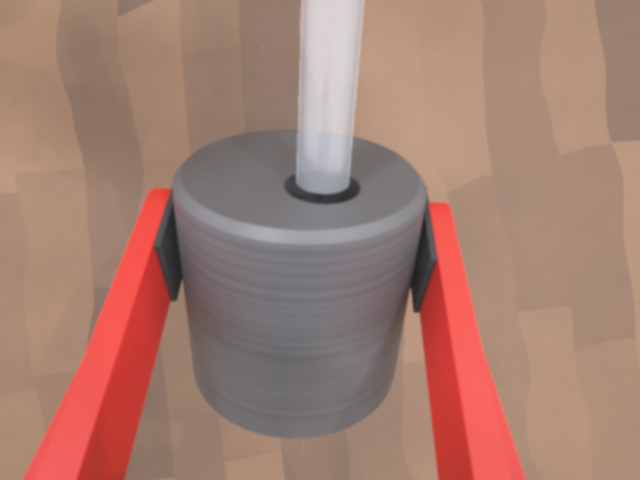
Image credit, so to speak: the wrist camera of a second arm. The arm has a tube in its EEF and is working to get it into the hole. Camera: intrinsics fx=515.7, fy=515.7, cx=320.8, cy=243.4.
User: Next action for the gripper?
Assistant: It's lined up and straight, so push it straight in.
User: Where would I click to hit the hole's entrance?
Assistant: [322, 186]
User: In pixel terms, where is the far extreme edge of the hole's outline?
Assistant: [323, 170]
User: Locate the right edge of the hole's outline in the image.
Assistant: [360, 188]
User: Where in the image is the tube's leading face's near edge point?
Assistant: [321, 193]
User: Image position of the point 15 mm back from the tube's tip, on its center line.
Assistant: [326, 108]
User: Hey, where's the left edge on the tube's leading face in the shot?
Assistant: [296, 180]
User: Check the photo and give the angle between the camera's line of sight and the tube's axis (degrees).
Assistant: 65
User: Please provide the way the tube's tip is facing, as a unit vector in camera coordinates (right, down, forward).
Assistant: [-0.05, 0.84, 0.53]
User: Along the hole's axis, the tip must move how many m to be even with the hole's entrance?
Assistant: 0.0009 m
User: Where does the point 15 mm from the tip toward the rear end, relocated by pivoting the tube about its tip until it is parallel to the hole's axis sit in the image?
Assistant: [326, 108]
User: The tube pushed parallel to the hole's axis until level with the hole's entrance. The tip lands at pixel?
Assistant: [322, 186]
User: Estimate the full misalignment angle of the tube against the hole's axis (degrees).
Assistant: 0
